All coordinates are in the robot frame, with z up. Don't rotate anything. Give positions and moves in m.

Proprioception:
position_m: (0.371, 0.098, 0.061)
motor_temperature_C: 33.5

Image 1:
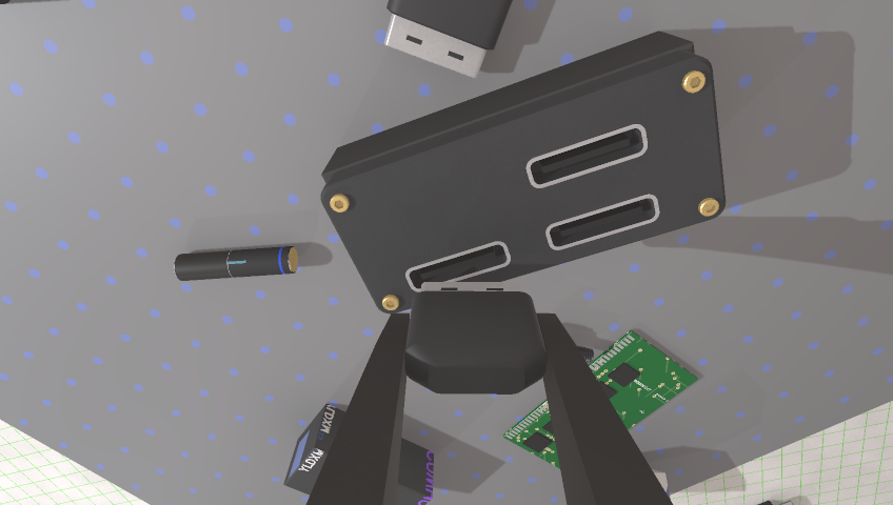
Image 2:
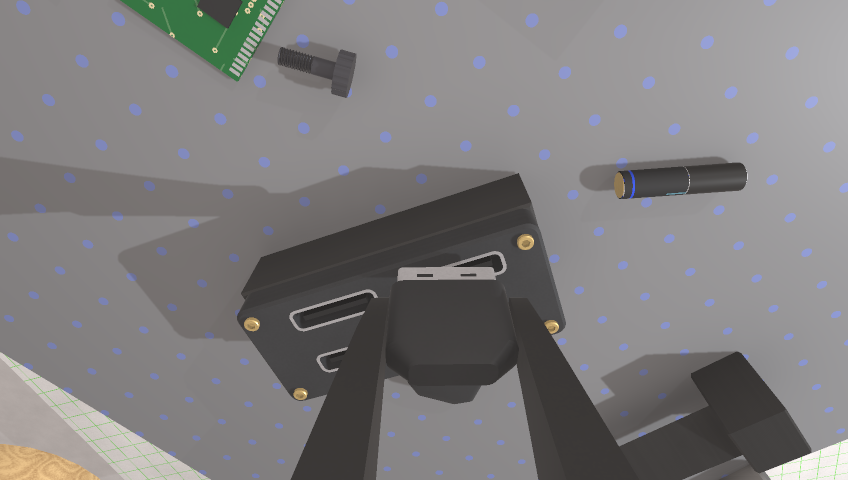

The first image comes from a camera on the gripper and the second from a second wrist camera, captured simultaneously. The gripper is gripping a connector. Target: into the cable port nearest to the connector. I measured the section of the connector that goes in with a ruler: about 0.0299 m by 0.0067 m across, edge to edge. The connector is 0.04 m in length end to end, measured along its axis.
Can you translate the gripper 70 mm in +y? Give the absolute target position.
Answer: (0.371, 0.168, 0.061)
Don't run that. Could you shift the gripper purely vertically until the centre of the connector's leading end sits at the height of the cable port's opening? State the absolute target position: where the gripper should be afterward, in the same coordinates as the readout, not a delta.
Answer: (0.371, 0.098, 0.054)
